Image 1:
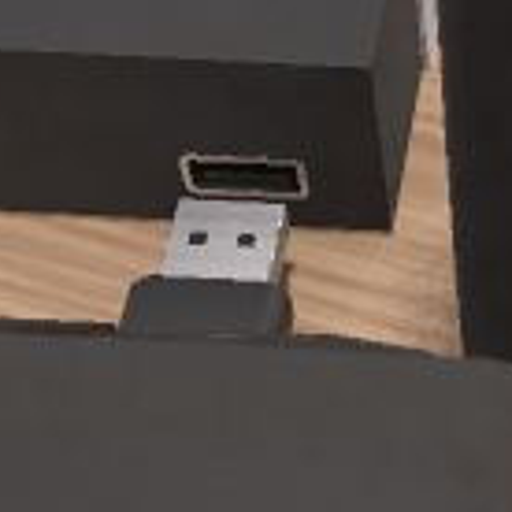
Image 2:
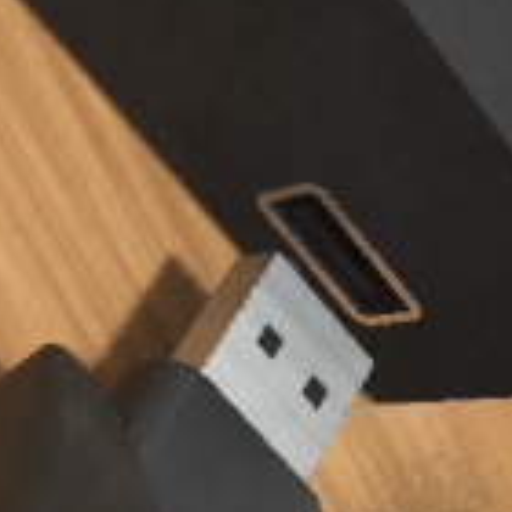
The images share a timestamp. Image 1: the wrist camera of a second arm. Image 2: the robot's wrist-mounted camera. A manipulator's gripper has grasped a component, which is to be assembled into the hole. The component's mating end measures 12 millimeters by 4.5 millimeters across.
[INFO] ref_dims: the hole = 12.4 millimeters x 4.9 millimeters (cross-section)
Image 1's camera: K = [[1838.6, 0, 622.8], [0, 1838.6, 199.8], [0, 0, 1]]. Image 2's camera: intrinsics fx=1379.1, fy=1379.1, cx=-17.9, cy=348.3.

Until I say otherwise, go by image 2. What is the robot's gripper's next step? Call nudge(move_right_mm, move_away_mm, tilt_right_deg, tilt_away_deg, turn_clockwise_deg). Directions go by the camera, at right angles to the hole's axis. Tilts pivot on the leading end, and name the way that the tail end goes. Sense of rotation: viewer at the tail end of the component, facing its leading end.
nudge(0.0, 0.0, 0, 0, 0)
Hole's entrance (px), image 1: (244, 177)
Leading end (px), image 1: (235, 212)
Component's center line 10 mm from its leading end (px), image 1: (217, 283)
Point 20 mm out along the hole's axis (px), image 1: (208, 318)
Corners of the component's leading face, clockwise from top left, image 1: (178, 197), (286, 202), (291, 228), (185, 223)
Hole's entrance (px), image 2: (339, 256)
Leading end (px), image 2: (306, 309)
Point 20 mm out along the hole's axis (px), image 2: (209, 468)
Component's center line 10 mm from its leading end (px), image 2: (241, 415)
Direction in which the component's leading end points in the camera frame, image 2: [0.54, -0.74, 0.39]
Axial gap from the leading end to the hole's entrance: 5.3 mm
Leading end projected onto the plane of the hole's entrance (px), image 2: (338, 256)
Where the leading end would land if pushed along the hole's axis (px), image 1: (244, 177)
